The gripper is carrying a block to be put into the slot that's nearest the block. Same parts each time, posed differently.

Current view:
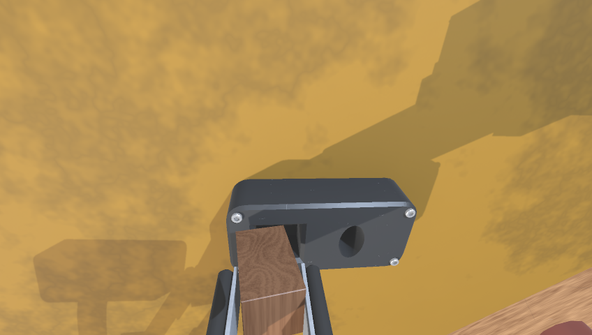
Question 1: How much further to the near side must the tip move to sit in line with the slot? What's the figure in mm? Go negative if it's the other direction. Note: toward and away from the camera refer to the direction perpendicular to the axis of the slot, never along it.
-4.6

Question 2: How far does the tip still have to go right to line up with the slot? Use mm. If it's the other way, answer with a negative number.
+8.5

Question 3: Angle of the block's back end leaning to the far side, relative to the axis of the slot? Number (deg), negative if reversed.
-6

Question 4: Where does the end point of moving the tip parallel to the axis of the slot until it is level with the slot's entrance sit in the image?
(260, 239)

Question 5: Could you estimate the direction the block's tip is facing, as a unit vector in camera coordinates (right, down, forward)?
[-0.27, -0.38, 0.88]

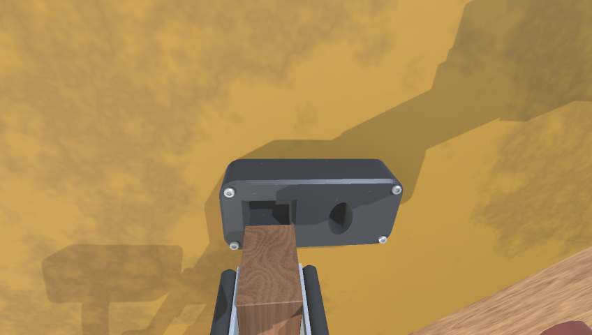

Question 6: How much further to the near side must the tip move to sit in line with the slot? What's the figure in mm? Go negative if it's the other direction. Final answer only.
0.0

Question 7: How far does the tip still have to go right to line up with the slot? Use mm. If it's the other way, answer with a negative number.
0.0

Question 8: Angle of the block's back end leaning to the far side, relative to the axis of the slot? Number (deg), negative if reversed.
0

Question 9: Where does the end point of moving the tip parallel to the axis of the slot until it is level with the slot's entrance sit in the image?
(269, 221)

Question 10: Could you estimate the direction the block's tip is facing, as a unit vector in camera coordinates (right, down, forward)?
[-0.11, -0.49, 0.87]

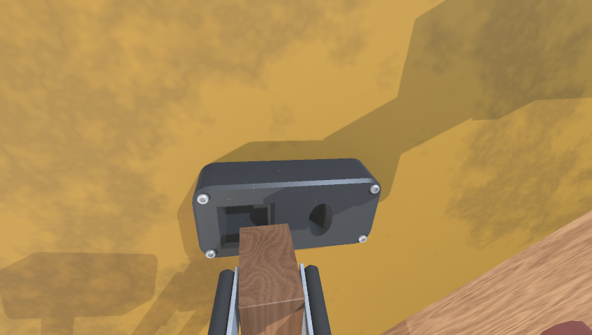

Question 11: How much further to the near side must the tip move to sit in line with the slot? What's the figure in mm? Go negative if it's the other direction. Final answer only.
+0.5

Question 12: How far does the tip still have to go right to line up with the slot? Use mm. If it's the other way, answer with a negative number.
-7.7

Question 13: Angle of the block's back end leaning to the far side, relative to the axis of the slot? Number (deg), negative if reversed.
0

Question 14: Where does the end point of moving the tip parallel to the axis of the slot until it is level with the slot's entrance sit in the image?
(262, 225)

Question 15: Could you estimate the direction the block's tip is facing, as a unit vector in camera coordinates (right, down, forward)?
[-0.20, -0.48, 0.85]

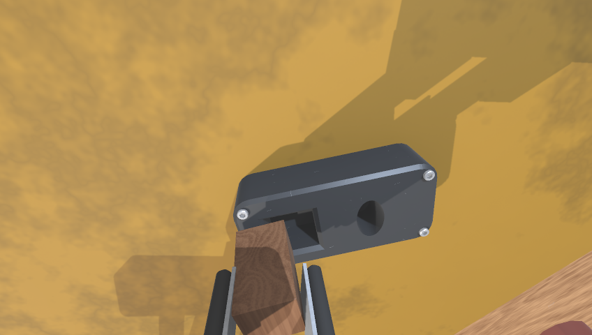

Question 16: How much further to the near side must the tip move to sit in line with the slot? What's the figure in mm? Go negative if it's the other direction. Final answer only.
+0.8

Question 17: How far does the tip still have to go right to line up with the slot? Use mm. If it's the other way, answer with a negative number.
+12.9

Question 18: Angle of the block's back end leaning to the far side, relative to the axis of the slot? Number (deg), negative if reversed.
+2

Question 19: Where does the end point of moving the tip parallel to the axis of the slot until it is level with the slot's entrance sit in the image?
(265, 238)

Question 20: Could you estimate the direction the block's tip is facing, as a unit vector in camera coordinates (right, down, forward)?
[-0.17, -0.52, 0.84]

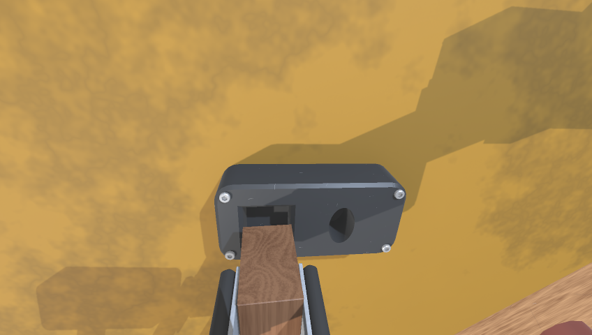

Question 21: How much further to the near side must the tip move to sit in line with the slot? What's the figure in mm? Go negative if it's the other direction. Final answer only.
+2.0

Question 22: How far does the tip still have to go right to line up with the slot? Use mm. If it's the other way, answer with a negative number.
-0.2

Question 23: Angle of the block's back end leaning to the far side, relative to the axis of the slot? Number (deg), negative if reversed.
+3

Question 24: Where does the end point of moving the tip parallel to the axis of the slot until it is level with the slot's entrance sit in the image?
(267, 231)

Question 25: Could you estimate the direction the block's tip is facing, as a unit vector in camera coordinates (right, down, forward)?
[-0.15, -0.47, 0.87]
